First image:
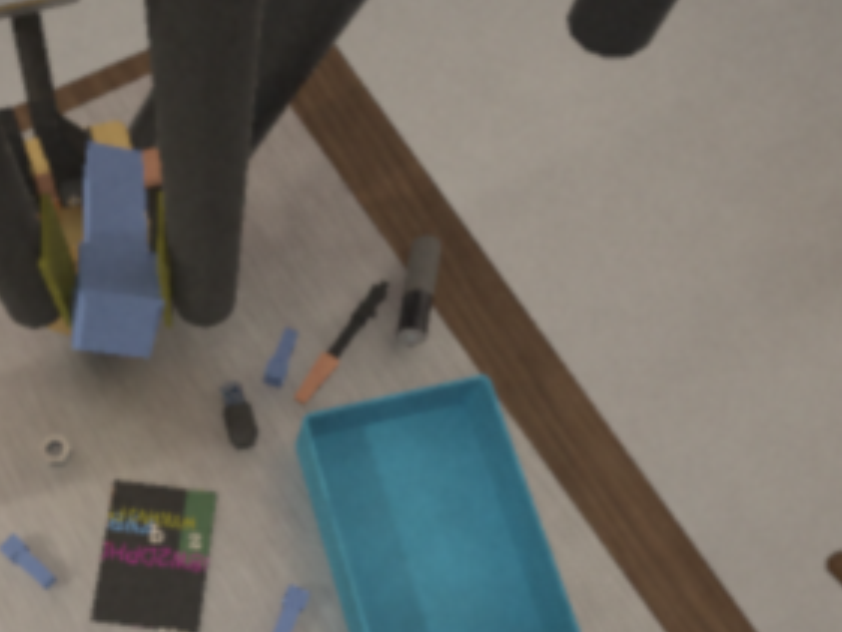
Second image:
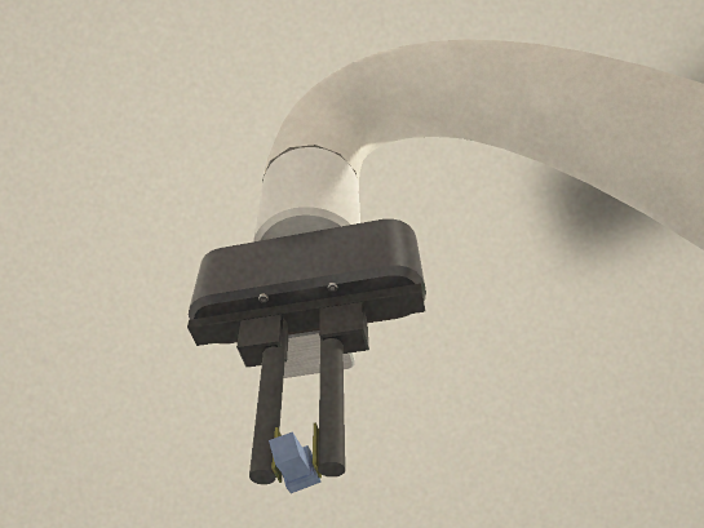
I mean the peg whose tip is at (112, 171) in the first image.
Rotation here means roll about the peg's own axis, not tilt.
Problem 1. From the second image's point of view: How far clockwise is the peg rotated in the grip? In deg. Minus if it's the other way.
-15

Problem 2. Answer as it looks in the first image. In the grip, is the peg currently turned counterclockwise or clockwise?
clockwise

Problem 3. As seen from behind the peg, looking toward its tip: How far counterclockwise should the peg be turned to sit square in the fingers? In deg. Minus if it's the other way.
15

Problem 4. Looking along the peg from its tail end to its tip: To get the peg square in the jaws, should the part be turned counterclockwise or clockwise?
counterclockwise
